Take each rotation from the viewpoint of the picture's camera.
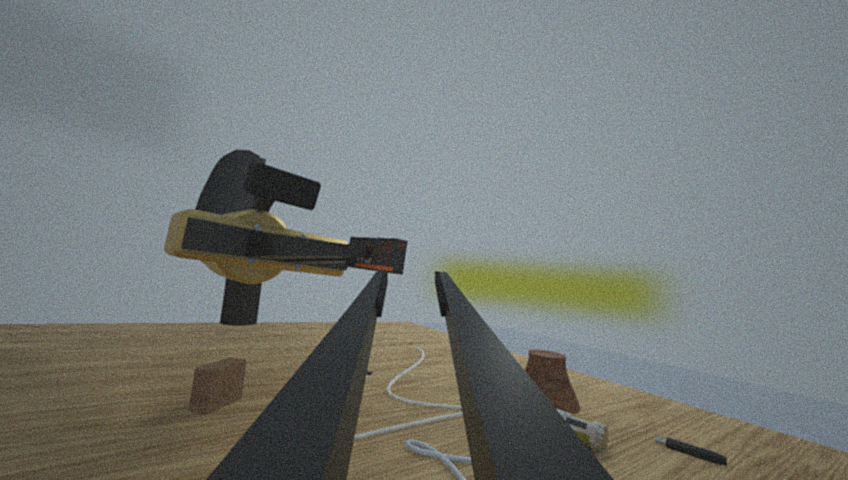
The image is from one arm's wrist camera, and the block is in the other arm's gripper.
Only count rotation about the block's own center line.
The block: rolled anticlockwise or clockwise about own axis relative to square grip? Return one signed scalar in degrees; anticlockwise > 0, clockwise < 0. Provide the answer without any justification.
0
